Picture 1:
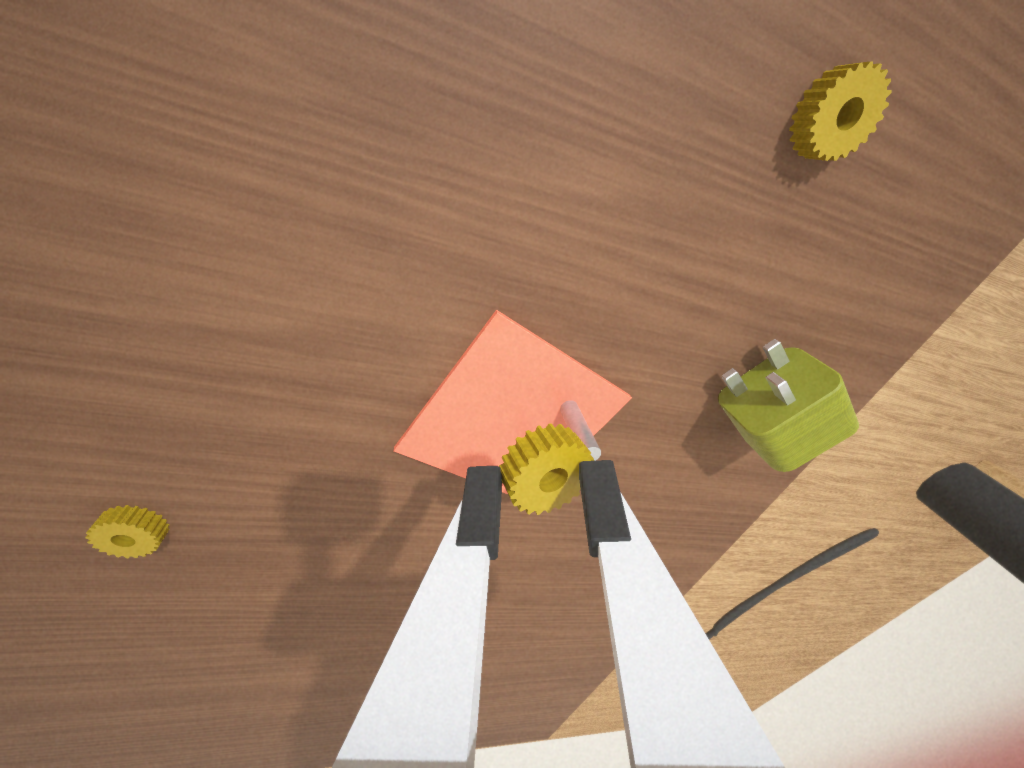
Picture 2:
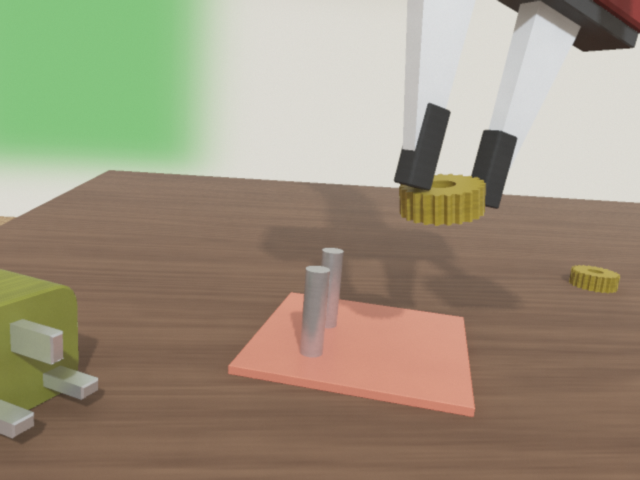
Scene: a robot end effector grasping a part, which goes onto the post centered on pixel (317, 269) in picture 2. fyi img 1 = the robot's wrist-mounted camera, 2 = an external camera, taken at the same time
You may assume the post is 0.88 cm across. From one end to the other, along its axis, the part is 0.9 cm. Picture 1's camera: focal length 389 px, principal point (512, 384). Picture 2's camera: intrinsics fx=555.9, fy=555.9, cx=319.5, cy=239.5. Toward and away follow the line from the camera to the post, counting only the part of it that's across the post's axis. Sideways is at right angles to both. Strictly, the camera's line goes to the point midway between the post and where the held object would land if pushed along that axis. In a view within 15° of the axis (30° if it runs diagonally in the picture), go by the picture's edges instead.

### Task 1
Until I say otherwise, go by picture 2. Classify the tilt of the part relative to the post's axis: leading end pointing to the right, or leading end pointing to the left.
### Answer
Right
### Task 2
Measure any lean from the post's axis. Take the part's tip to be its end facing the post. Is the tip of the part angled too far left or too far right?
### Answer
Too far right
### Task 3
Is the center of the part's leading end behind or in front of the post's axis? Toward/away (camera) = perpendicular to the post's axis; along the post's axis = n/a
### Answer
In front
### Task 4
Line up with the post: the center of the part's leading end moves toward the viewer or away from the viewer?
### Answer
Away
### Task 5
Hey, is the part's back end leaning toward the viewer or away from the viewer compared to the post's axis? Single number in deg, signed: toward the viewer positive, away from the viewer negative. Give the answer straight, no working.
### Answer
8
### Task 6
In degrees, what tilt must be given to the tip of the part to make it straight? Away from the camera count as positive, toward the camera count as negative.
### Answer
-8°
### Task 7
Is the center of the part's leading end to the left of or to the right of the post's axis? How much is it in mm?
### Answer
40 mm right
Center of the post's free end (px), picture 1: (591, 454)
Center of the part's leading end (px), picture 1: (540, 459)
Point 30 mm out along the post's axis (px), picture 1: (619, 514)
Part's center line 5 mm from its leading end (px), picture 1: (547, 470)
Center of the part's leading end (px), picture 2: (441, 212)
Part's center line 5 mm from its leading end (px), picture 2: (441, 197)
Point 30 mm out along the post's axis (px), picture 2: (324, 186)
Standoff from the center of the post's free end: 26 mm
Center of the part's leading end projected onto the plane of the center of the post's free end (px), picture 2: (431, 289)
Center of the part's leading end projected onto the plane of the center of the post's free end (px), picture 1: (523, 407)
